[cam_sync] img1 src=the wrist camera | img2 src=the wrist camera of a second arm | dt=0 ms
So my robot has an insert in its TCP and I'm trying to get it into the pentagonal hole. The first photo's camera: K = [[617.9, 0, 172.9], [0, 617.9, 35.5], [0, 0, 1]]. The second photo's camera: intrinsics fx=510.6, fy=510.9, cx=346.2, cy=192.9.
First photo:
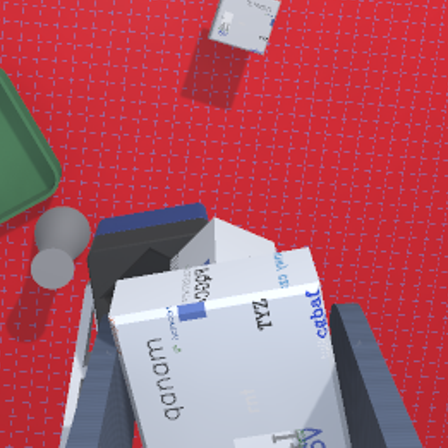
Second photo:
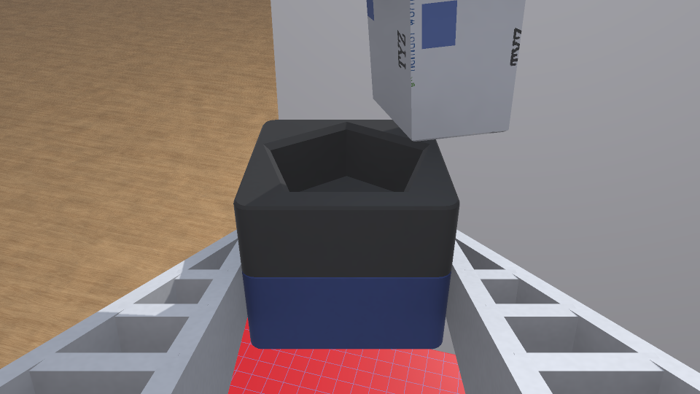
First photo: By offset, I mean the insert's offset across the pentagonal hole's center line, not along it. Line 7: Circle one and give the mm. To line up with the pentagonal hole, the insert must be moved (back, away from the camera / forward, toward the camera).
Back, away from the camera, 10.2 mm

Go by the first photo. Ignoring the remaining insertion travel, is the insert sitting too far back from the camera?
No.

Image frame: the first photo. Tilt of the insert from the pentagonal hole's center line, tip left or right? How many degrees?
right, 5 deg

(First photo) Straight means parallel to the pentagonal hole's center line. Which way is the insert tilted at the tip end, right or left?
Right

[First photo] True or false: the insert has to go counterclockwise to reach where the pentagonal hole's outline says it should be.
False.

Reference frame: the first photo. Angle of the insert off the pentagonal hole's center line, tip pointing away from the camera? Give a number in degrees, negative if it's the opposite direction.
-11

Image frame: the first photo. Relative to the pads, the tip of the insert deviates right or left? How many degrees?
0 deg

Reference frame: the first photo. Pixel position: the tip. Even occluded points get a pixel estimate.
[225, 264]

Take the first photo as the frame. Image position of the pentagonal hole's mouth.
[159, 307]

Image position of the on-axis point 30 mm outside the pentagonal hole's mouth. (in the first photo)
[158, 376]

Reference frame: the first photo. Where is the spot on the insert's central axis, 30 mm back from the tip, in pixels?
[231, 355]

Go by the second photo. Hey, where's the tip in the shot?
[446, 106]

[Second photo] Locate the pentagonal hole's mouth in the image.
[346, 155]

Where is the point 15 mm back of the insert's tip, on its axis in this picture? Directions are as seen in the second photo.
[449, 20]

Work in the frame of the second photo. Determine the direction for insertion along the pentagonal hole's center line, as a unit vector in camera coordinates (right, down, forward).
[0.00, 0.87, 0.49]

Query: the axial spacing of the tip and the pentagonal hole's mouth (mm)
5.0 mm

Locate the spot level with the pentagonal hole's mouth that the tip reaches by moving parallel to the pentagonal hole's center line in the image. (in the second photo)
[443, 132]

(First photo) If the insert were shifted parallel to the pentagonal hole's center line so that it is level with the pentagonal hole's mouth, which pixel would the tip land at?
[222, 257]
